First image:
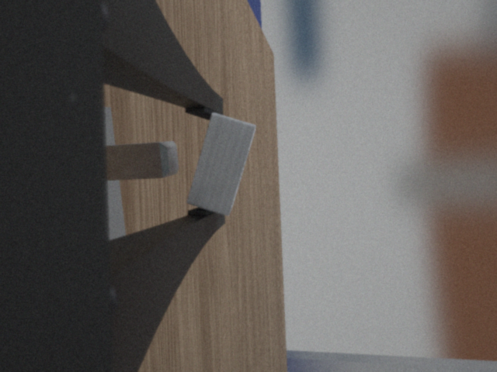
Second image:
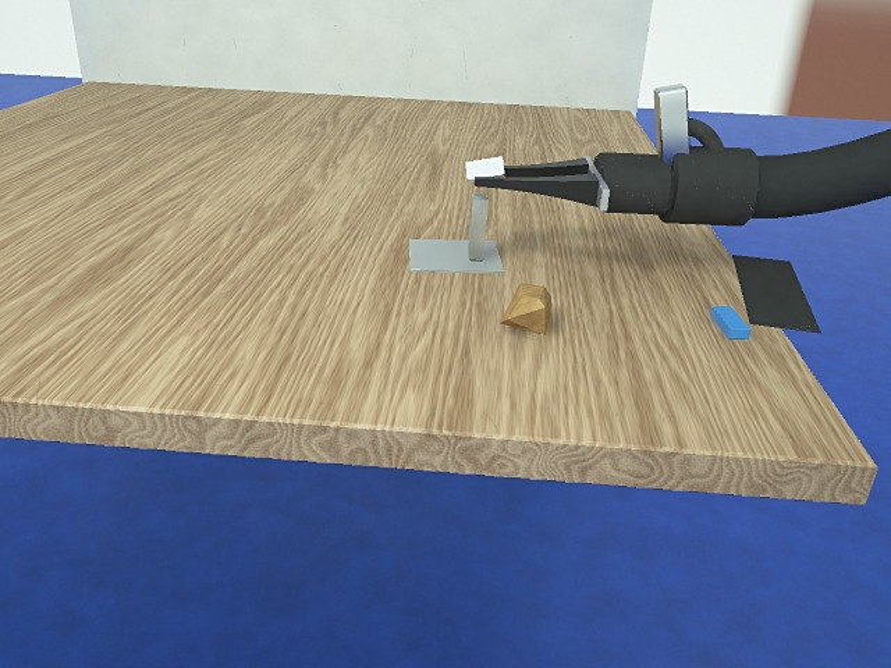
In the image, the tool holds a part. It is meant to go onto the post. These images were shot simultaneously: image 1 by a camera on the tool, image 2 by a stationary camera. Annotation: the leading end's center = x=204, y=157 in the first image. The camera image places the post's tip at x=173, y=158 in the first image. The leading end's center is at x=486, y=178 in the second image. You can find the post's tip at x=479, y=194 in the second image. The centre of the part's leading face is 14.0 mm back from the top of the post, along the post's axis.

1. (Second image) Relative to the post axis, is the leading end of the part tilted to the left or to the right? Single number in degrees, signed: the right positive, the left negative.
12

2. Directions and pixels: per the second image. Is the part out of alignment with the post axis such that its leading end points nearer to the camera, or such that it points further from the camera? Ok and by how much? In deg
nearer, 20°

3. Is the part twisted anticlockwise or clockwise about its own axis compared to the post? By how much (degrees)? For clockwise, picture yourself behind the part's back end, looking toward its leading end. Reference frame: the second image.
clockwise, 5°
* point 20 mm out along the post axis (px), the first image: x=224, y=155
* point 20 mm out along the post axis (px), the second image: x=481, y=171
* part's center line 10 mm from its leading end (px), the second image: x=484, y=166
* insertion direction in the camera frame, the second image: [-0.04, 0.89, 0.45]
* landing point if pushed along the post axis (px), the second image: x=485, y=194
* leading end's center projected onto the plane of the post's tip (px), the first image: x=168, y=159

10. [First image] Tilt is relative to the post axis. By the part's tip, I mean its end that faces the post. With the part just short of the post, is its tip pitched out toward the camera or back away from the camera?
Out toward the camera

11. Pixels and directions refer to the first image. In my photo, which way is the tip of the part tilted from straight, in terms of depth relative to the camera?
Toward the camera
